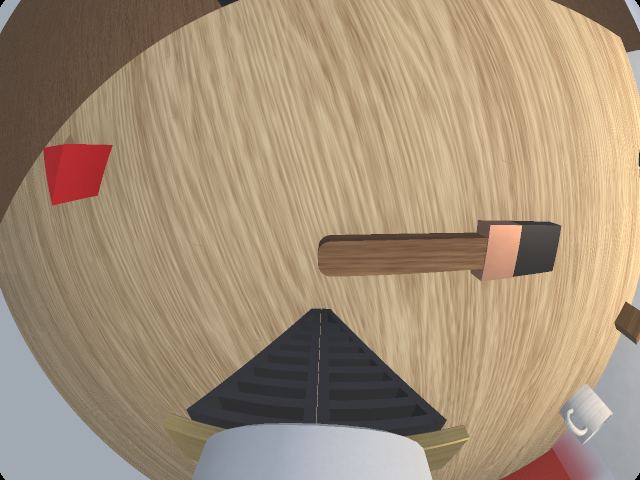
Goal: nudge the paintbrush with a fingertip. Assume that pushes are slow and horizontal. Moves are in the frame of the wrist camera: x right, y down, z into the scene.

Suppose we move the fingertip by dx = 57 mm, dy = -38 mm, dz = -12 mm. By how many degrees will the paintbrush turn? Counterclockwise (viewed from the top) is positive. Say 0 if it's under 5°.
-12

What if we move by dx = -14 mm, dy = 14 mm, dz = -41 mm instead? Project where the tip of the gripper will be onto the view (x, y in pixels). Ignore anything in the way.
(289, 375)
